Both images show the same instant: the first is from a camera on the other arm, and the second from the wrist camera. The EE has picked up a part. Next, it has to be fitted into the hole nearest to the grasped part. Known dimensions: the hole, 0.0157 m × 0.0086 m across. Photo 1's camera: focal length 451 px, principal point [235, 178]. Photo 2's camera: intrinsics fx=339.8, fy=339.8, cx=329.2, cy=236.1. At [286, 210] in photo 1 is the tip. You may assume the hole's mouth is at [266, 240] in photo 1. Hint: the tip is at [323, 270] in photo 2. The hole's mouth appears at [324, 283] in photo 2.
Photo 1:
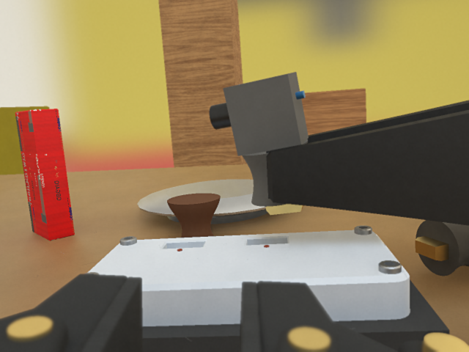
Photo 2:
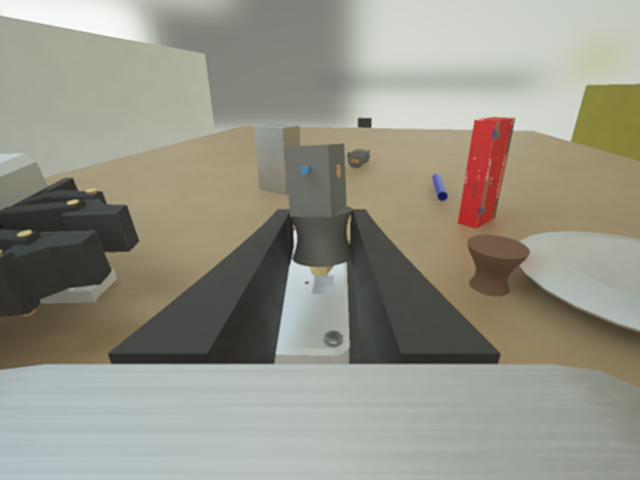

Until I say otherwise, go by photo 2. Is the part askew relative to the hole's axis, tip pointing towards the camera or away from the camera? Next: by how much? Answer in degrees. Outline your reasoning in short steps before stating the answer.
If it were straight, the part would be seen about 61° from end-on
It's seen about 69° from end-on
Its top leans 69 - 61 = 8° away from the camera, so its tip points towards the camera
=> 8° towards
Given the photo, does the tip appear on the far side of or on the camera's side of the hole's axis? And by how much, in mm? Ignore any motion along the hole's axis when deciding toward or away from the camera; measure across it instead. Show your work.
Photo 2: tip at [323, 270], hole at [324, 283]
Photo 1: tip at [286, 210], hole at [266, 240]
Let g be the gap along the axis, d the offset away from photo 2's camera, and s the offset to the right in photo 2
s ≈ -0.1 mm
In photo 2 it looks 5.2 mm out along the axis: 0.85 g + 0.52 d = 5.2
In photo 1 it looks 8.2 mm across the axis (right is positive): -1.0 d - 0.02 s = 8.2
Solving: g = 11.1 mm, d = -8.2 mm
=> 8.2 mm to the camera's side
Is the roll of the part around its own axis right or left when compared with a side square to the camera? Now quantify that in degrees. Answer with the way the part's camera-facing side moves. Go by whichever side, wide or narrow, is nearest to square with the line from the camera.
18° left
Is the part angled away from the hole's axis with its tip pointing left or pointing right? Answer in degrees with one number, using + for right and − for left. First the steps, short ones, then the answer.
Tip at [323, 270]
30 mm back along its center line: [319, 197]
If it were straight, that would be at [323, 199]
The difference has a component of 3.9 px left
At about 2.65 px/mm, that's 3.9 / 2.65 = 1.5 mm
Its top leans asin(1.5 / 30) = 3° that way, so its tip points right
=> 3
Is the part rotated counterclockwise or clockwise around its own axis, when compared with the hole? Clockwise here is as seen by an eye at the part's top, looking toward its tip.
clockwise
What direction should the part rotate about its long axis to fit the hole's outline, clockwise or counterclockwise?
counterclockwise
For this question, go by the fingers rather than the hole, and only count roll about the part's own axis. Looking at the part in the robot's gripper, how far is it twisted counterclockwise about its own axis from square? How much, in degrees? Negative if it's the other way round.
-16
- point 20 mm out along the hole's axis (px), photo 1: [263, 189]
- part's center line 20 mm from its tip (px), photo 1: [276, 159]
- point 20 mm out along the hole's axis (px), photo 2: [323, 242]
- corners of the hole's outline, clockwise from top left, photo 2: [315, 274], [334, 274], [333, 293], [313, 293]
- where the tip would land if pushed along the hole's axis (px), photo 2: [324, 293]
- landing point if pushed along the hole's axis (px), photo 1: [288, 239]
